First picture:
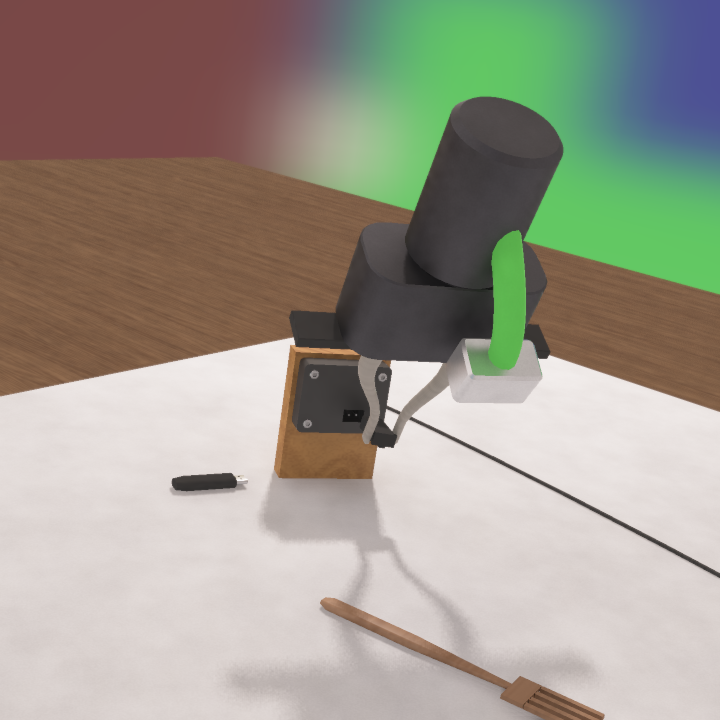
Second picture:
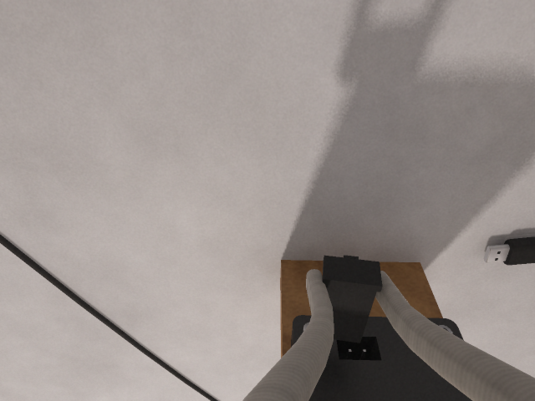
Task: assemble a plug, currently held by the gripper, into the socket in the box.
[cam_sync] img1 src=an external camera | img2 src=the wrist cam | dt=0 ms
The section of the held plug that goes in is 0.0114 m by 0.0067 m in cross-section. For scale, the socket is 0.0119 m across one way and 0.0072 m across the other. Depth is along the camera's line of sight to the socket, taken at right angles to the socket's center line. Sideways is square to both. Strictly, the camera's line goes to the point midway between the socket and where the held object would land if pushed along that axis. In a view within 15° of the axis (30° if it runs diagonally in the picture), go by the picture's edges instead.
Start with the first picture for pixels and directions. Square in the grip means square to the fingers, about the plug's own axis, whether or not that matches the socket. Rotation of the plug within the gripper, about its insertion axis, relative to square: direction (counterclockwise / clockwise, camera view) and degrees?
clockwise, 8°
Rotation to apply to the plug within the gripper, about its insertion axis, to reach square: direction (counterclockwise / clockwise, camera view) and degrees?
counterclockwise, 8°
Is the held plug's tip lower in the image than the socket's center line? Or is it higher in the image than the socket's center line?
Lower
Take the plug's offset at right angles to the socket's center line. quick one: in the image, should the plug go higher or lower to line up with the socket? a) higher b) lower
a
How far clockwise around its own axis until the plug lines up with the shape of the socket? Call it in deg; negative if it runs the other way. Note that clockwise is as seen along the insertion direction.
-8
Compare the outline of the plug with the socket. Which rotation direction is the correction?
Counterclockwise
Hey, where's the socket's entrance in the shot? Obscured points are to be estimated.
[353, 416]
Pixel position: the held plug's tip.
[370, 422]
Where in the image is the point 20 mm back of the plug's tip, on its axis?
[381, 436]
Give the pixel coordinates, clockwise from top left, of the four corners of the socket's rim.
[344, 409], [364, 410], [362, 422], [342, 421]
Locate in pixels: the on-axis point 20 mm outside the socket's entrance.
[364, 429]
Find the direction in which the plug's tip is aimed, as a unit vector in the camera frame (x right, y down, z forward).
[-0.30, -0.32, 0.90]
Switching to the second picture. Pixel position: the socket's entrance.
[358, 347]
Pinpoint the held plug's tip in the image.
[338, 329]
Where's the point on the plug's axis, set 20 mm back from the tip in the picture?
[349, 282]
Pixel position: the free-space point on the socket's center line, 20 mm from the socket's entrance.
[371, 306]
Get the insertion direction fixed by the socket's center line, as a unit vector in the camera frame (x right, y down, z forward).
[0.00, 0.78, 0.63]
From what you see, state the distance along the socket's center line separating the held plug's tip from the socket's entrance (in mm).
9 mm
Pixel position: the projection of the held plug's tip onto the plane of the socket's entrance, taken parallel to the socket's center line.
[333, 346]
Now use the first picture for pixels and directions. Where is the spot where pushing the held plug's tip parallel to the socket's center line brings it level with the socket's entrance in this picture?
[365, 416]
